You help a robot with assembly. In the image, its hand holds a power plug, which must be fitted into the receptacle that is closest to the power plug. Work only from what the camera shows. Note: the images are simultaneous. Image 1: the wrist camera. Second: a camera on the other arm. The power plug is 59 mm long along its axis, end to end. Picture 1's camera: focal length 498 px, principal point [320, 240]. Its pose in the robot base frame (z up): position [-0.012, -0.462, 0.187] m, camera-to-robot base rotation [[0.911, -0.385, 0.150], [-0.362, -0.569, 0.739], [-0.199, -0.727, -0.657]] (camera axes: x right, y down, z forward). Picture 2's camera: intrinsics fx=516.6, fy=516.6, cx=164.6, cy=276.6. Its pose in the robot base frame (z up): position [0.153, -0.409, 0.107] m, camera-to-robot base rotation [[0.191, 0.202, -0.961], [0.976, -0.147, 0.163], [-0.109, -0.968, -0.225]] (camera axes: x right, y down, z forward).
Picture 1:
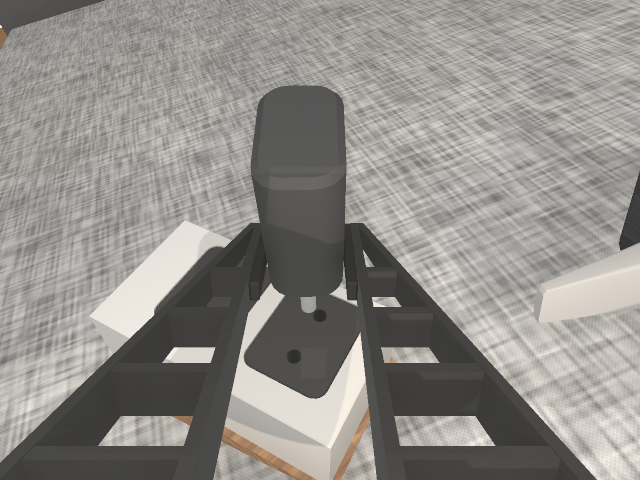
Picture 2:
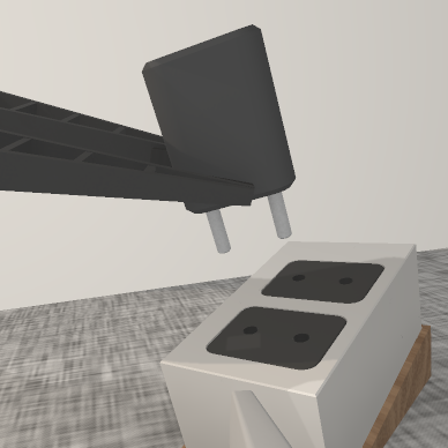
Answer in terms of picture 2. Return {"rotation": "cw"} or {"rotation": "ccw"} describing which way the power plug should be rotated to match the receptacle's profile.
{"rotation": "cw"}

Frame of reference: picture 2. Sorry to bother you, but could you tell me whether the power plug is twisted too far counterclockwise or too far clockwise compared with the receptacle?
Counterclockwise

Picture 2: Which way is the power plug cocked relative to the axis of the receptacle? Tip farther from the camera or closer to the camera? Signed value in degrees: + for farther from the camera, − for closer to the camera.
-1

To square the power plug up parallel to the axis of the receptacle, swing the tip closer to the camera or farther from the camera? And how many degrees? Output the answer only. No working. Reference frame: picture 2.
Farther, 1°

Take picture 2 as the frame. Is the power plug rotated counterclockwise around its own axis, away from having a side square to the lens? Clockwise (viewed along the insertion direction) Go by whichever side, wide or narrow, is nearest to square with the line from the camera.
No

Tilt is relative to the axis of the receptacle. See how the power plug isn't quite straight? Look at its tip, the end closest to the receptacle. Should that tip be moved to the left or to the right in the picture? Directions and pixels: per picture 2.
Left

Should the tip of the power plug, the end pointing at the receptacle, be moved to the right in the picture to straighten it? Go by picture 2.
No

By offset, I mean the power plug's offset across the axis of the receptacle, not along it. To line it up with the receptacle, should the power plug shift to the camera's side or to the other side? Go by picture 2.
the other side

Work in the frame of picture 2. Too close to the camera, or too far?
Too close.
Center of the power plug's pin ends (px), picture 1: [309, 280]
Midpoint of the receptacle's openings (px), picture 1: [307, 335]
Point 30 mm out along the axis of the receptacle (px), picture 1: [305, 285]
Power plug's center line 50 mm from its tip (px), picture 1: [301, 160]
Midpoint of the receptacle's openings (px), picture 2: [275, 333]
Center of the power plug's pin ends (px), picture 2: [254, 244]
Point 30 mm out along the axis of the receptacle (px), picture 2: [259, 253]
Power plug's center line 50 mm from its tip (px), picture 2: [208, 80]
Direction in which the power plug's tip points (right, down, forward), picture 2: [0.31, 0.88, 0.35]
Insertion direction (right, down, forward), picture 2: [0.25, 0.89, 0.39]
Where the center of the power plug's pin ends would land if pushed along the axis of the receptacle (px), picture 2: [272, 336]
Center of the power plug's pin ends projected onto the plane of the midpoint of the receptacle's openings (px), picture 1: [310, 337]

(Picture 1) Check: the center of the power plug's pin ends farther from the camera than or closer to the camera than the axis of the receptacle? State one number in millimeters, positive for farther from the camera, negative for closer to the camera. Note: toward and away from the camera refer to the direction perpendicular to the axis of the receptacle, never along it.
-1

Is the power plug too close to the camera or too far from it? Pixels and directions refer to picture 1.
Too close
